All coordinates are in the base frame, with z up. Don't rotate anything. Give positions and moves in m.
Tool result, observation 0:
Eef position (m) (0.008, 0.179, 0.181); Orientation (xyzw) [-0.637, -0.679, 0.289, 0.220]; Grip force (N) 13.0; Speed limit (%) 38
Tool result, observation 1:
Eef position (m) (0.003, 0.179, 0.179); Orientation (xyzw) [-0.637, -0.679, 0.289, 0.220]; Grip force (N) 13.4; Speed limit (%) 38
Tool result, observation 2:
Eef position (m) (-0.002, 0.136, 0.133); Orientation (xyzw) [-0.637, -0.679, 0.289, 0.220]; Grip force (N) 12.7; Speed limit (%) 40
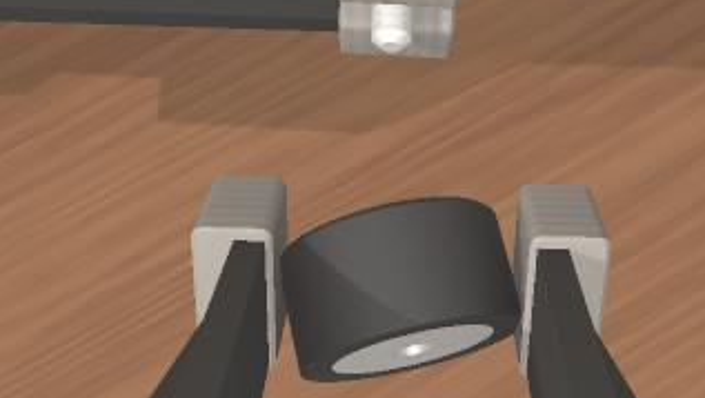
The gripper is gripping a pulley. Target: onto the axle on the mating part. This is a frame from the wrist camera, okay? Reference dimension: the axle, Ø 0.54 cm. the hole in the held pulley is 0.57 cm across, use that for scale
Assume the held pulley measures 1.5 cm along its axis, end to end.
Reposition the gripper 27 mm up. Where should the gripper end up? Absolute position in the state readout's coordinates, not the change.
(-0.002, 0.136, 0.160)

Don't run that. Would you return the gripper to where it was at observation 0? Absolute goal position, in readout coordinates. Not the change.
(0.008, 0.179, 0.181)
